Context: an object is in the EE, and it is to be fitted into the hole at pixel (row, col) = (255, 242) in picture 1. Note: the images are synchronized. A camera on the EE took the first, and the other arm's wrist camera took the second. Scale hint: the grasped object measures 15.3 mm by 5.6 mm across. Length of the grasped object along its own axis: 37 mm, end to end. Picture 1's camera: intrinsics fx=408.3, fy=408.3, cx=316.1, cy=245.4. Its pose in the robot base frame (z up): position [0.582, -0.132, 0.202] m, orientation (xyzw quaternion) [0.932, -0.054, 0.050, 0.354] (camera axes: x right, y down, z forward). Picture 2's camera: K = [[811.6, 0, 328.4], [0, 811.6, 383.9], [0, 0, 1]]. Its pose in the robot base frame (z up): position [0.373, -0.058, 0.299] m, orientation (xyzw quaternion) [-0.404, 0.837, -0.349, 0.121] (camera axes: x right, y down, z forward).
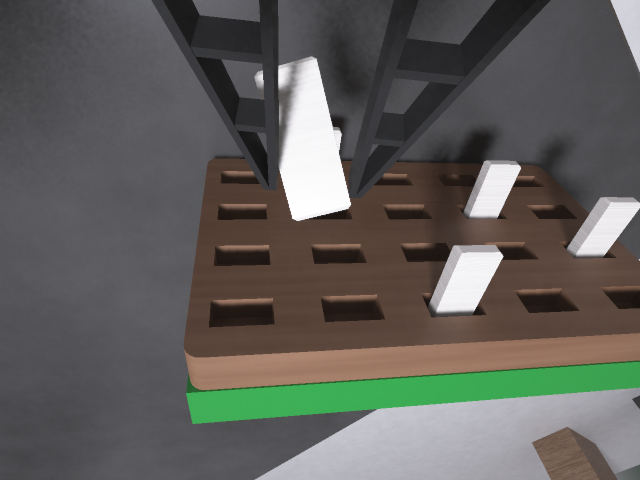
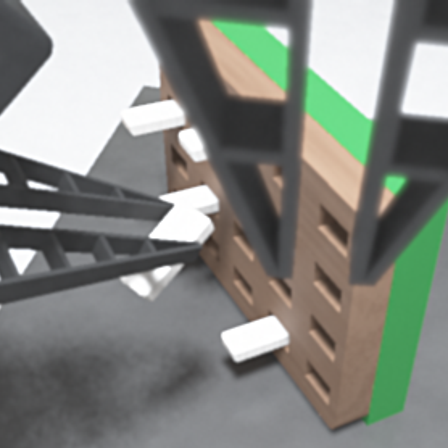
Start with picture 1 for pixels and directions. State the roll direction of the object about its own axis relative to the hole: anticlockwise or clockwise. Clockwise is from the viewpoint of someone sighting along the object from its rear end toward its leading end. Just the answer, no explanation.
clockwise
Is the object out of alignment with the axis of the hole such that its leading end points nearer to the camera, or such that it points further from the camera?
nearer
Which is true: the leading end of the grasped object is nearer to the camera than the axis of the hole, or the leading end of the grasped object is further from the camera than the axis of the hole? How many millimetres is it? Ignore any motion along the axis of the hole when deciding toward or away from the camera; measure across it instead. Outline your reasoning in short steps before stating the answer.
Picture 1: leading end at (323, 213), hole at (242, 255)
Picture 2: leading end at (198, 213), hole at (327, 286)
Let g be the gap along the axis, d the offset away from picture 1's camera, and s the offset to the right in picture 1
s ≈ 24.7 mm
In picture 1 it looks 10.3 mm out along the axis: 0.74 g + 0.67 d - 0.07 s = 10.3
In picture 2 it looks -40.9 mm across the axis (down is positive): 0.64 d - 0.77 s = -40.9
Solving: g = 47.2 mm, d = -34.2 mm
Answer: nearer, 34.2 mm
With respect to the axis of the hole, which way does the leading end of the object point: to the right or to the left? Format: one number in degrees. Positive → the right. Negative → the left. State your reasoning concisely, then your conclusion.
Leading end at (323, 213)
30 mm back along its center line: (293, 96)
If it were straight, that would be at (337, 101)
The difference has a component of 39.6 px to the left
At about 4.33 px/mm, that's 39.6 / 4.33 = 9.1 mm
Its rear end leans asin(9.1 / 30) = 18° that way, so its leading end points to the right
Answer: +18
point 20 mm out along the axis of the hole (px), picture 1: (241, 214)
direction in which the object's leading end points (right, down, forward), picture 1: [0.25, 0.94, 0.23]
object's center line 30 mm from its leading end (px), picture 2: (146, 274)
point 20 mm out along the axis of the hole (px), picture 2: (285, 300)
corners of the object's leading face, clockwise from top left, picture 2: (183, 202), (209, 219), (212, 224), (187, 207)
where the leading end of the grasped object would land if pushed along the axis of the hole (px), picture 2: (306, 185)
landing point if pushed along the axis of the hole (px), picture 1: (308, 325)
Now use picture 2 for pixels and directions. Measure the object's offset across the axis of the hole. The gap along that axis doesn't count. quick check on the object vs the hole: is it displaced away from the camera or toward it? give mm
toward the camera, 7.4 mm
